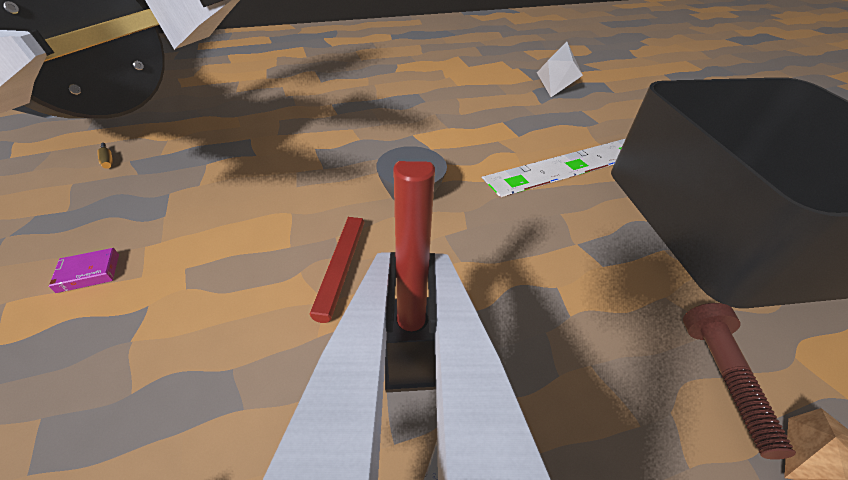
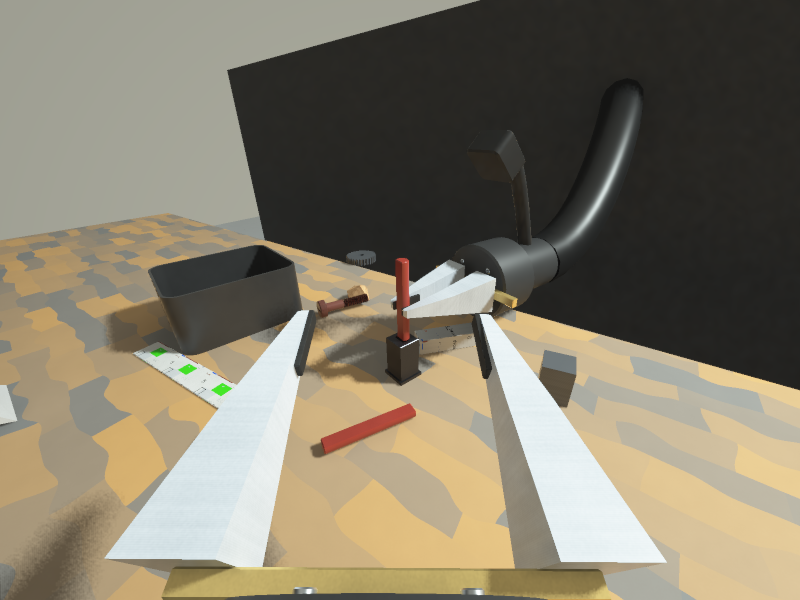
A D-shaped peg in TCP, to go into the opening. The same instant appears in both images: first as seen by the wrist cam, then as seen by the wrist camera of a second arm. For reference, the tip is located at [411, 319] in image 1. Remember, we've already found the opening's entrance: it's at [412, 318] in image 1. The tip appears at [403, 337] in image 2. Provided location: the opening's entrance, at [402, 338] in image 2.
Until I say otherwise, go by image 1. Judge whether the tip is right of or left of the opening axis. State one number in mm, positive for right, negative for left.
0
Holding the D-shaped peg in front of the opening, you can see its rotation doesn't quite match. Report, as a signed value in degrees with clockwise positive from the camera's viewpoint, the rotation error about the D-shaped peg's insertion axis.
+4 degrees
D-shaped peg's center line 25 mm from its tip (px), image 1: [412, 282]
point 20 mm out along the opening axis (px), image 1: [413, 288]
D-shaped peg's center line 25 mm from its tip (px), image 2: [402, 314]
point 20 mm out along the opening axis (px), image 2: [401, 319]
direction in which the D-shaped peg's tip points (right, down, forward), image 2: [0.02, 0.89, 0.46]
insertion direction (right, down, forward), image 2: [0.02, 0.89, 0.46]
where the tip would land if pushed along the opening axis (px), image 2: [403, 338]
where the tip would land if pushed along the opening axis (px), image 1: [411, 320]
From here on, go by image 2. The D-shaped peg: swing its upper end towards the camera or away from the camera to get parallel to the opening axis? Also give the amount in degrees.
0°
